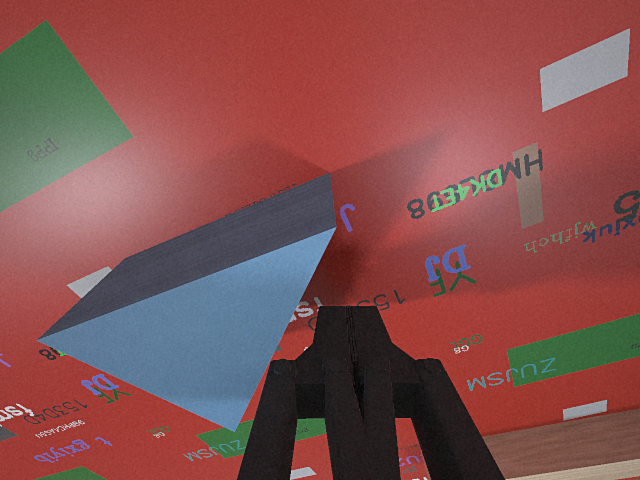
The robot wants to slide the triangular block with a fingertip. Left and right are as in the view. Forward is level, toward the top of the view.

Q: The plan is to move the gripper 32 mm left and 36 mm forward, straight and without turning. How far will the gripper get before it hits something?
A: About 1 mm

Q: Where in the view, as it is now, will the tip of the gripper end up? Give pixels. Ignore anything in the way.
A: (251, 241)

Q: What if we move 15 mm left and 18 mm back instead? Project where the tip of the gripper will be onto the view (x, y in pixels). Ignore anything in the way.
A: (308, 354)

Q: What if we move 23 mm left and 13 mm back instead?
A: (287, 347)

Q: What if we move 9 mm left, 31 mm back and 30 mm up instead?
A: (323, 453)

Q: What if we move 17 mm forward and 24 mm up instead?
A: (357, 343)

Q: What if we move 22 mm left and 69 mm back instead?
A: (295, 423)

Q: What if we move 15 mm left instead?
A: (307, 323)
